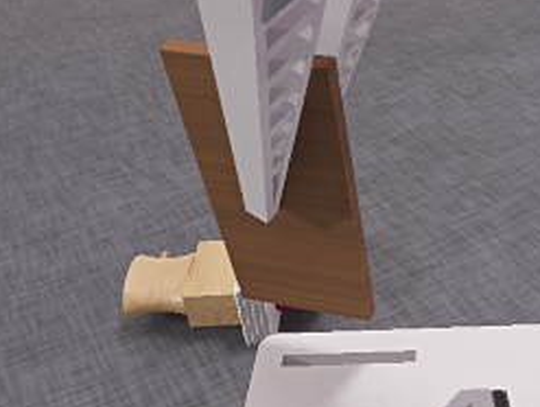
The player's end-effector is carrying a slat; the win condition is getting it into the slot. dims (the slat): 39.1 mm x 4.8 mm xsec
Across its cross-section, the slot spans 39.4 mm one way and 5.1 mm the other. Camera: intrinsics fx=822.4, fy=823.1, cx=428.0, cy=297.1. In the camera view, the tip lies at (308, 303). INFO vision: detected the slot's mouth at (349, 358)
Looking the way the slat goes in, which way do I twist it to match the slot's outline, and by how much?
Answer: Counterclockwise, 17°
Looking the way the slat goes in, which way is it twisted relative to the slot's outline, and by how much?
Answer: Clockwise, 17°
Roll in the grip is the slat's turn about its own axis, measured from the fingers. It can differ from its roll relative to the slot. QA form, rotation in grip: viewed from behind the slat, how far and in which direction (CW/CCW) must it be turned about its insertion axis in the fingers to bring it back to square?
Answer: 11° CW
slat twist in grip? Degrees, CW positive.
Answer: -11°
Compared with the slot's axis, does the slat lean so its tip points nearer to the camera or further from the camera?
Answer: Further
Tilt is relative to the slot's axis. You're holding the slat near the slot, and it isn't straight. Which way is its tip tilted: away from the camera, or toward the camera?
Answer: away
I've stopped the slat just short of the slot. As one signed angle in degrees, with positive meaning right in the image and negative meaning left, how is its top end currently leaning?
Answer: -2°
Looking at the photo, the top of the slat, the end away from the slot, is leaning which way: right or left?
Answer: left
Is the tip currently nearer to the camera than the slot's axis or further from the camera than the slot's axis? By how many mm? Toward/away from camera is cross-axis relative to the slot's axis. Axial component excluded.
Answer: 9 mm further
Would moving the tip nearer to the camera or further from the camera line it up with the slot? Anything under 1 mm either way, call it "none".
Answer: Nearer
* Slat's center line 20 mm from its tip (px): (296, 254)
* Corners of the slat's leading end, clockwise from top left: (249, 286), (375, 309), (370, 321), (242, 298)
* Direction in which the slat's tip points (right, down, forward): [0.06, 0.66, 0.75]
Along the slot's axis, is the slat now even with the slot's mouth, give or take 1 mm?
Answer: No
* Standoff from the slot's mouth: 15 mm
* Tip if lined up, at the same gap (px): (343, 318)
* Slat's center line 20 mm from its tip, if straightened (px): (298, 246)
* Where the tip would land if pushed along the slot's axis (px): (315, 343)
